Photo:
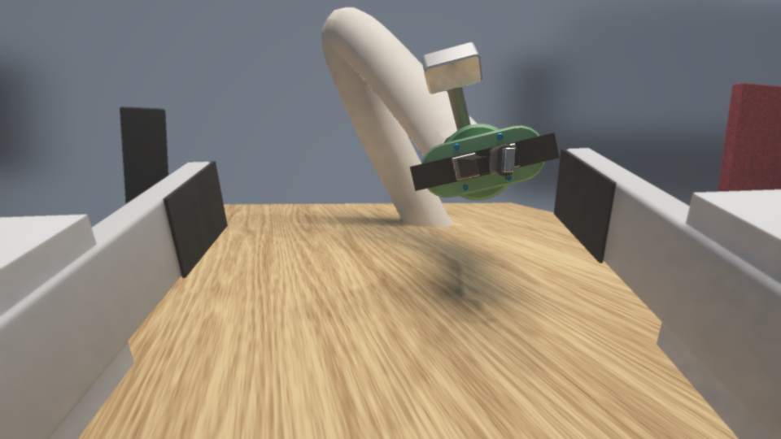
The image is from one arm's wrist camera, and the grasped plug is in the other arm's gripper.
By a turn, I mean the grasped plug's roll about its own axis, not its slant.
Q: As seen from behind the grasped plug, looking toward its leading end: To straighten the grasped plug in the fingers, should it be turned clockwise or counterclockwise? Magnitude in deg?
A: Clockwise, 15.7 deg

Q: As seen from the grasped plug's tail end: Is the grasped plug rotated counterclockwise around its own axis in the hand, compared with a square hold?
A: Yes

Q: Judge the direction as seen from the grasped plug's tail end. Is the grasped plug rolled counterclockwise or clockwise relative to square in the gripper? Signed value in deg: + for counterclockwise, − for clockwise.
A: 15.7
